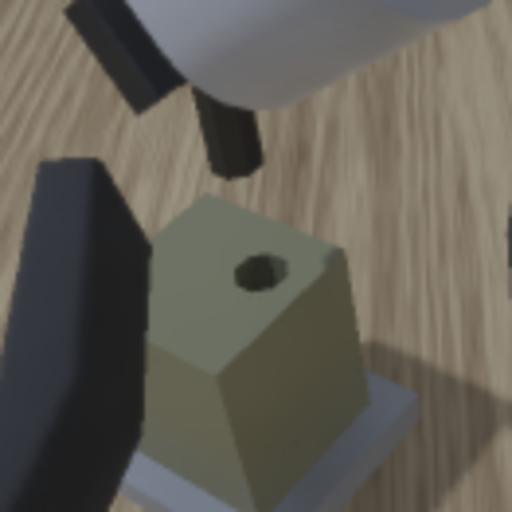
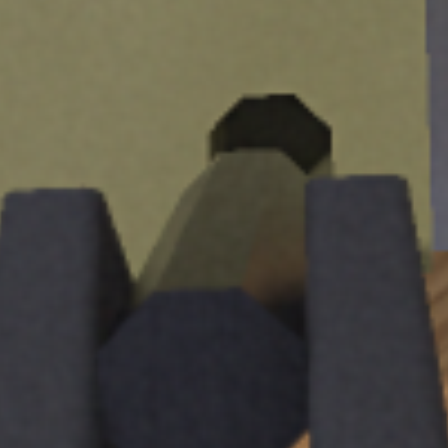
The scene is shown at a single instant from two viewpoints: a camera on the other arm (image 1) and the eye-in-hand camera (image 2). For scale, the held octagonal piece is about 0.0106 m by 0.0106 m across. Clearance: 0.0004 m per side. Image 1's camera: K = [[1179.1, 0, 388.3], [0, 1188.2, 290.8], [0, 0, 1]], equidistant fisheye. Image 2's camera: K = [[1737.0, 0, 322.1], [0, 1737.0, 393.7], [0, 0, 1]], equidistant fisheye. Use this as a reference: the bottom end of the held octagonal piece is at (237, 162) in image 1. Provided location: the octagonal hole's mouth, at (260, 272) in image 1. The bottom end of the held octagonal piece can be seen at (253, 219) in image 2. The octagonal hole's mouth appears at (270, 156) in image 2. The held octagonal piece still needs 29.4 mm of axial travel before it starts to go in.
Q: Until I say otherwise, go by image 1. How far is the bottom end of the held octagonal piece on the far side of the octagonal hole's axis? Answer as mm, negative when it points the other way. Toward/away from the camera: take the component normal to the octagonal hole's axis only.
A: -0.3

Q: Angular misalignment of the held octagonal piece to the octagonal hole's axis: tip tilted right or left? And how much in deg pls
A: Left, 0.1 degrees
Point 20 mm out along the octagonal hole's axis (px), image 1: (244, 198)
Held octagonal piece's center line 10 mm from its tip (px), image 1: (228, 120)
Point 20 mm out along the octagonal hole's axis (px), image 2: (259, 193)
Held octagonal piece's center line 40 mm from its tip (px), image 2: (212, 359)
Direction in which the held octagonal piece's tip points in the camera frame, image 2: [0.02, -0.29, 0.96]
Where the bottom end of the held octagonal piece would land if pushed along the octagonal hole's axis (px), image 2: (270, 160)
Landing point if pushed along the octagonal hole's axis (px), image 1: (262, 273)
